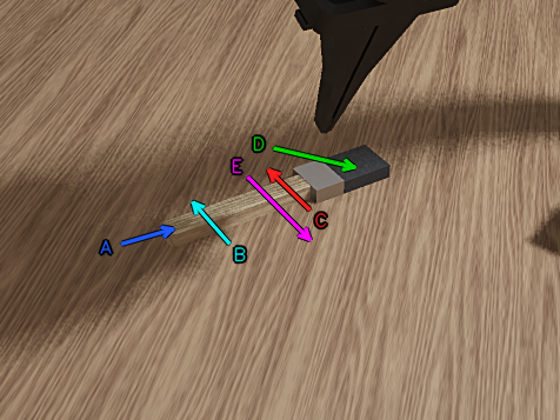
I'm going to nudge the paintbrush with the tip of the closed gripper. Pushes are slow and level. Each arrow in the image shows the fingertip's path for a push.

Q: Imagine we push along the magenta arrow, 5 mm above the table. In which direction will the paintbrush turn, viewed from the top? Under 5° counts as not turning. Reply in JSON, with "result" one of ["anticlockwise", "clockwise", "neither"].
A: {"result": "anticlockwise"}
